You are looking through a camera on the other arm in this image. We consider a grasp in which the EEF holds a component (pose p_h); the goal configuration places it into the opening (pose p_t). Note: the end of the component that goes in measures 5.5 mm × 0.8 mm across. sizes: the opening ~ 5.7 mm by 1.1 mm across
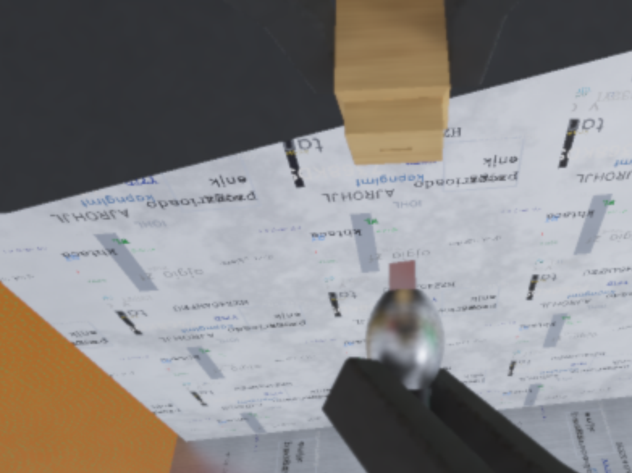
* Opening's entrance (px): [396, 150]
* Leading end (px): [402, 261]
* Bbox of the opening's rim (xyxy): [380, 148, 412, 152]
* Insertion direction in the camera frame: [-0.05, -0.93, 0.36]
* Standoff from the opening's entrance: 1.8 cm
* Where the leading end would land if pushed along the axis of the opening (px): [399, 174]
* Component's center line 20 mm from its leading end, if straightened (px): [406, 371]
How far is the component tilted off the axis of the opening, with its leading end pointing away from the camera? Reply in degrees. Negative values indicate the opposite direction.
0
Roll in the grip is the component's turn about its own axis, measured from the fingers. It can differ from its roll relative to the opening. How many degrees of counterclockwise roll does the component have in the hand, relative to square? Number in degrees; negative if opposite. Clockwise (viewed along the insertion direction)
-20
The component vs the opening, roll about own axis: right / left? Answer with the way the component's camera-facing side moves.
Left
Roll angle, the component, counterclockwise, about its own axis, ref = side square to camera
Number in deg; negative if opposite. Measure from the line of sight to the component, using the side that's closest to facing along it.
22
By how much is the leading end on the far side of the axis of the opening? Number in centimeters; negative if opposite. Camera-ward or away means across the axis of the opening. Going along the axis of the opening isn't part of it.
1.2
